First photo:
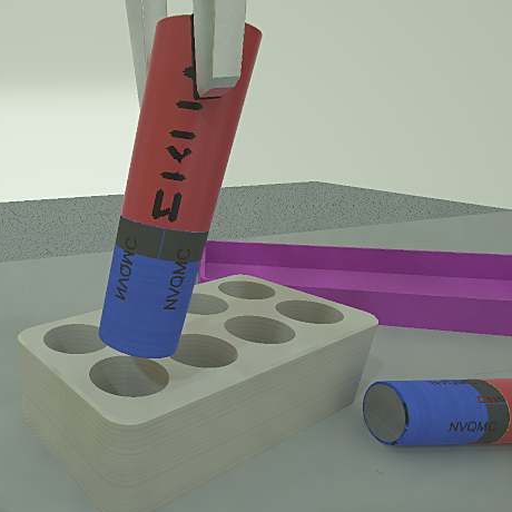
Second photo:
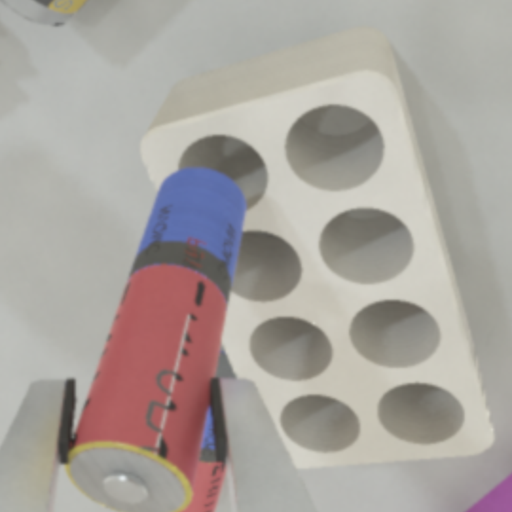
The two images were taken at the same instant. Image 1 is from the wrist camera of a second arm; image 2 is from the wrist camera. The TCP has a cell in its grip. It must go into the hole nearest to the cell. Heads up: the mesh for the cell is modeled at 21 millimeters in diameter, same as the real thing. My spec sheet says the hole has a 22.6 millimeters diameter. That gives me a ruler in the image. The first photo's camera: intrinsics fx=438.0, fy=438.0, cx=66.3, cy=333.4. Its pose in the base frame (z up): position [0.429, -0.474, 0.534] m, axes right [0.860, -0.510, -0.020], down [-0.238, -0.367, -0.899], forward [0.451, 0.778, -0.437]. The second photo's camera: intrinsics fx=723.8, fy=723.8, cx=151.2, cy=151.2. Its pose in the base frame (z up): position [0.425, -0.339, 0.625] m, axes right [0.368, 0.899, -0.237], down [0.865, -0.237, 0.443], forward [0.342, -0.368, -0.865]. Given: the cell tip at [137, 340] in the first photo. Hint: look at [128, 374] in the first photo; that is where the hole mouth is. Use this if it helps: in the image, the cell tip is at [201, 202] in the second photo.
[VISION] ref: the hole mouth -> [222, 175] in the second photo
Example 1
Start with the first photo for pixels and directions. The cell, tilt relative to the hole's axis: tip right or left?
Left
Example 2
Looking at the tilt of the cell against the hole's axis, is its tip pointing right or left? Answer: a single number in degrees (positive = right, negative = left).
-9
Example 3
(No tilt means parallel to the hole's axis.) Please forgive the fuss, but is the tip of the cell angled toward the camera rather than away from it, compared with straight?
Yes
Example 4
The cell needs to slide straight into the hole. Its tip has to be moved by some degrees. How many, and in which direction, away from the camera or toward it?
3 degrees, away from the camera.
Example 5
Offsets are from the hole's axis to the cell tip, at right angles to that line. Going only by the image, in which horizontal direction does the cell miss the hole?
Rightward
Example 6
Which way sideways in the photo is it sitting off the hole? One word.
right
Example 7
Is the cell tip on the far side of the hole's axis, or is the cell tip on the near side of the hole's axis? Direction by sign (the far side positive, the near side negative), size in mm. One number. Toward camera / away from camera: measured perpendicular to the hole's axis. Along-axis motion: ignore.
-2.5
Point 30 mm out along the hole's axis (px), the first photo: [133, 273]
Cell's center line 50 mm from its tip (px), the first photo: [183, 136]
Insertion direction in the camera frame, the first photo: [0.02, 0.90, 0.44]
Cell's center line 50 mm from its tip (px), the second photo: [154, 379]
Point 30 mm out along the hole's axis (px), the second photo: [200, 242]
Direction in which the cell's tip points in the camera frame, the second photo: [0.22, -0.58, 0.78]
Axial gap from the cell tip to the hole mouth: 12.1 mm
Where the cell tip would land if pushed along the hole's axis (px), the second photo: [210, 177]
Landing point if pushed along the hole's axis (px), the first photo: [134, 379]
